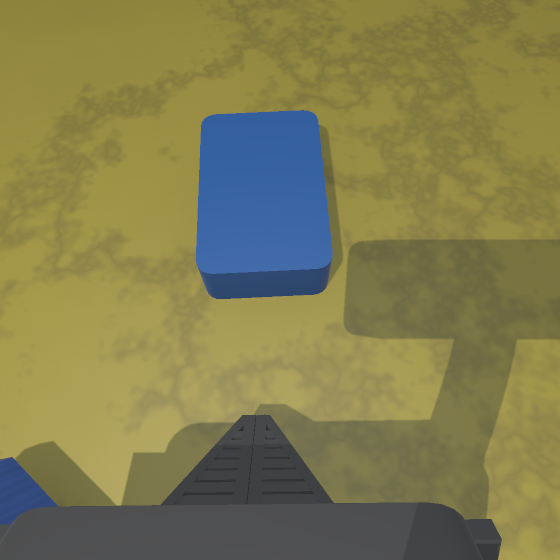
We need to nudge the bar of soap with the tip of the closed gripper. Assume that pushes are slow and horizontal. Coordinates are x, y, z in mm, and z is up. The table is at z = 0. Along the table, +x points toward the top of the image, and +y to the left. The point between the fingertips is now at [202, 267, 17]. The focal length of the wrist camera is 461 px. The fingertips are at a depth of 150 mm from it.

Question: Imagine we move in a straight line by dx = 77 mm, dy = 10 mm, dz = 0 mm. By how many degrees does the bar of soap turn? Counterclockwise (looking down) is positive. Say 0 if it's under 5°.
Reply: -10

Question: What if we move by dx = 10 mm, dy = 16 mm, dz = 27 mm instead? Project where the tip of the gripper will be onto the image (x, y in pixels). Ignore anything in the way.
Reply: [195, 371]

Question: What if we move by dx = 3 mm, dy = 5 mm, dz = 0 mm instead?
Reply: [240, 414]
